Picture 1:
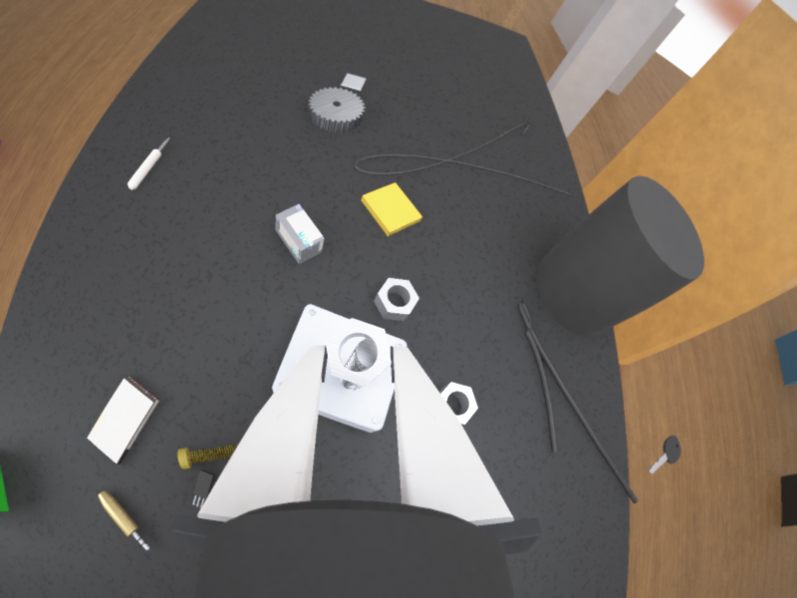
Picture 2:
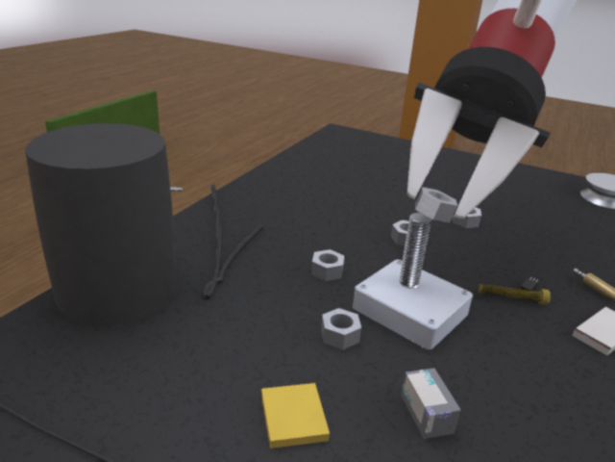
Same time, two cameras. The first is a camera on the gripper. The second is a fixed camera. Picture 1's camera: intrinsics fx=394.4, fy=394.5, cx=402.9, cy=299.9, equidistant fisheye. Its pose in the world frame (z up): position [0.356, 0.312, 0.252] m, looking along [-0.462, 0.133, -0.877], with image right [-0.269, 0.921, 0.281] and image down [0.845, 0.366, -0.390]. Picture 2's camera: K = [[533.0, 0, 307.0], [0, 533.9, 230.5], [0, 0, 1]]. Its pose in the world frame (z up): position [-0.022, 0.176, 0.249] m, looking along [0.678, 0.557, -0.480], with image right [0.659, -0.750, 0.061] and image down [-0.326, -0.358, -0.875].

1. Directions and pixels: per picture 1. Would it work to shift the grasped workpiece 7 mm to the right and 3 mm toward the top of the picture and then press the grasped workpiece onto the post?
Not yet. Tilt the grasped workpiece's top 11° to the right and 11° toward the top of the picture, pivoting on its leading end. Then make that move, and slide it straight on.
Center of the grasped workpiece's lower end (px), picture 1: (359, 354)
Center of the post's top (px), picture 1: (371, 353)
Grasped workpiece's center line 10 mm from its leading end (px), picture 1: (358, 352)
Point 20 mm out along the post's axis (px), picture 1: (381, 340)
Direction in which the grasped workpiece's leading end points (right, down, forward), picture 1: [-0.08, 0.23, 0.97]
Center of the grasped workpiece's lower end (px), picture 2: (431, 213)
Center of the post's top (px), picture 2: (420, 217)
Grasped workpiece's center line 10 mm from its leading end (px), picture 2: (437, 200)
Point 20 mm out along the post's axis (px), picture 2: (425, 192)
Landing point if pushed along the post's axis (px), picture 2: (430, 218)
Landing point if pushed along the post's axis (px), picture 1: (357, 357)
